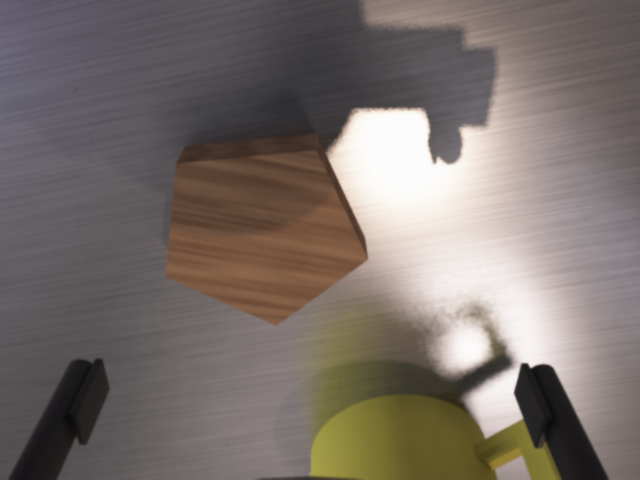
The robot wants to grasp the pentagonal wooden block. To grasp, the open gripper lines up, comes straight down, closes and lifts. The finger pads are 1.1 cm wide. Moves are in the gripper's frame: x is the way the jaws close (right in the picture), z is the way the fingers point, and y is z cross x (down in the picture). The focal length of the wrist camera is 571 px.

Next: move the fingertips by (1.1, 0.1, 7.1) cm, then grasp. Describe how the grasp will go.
A finger hits the pentagonal wooden block on the way in.

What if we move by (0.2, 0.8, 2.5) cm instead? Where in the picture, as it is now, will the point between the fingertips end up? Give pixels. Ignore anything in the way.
(319, 335)

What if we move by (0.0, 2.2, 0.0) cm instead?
(311, 433)
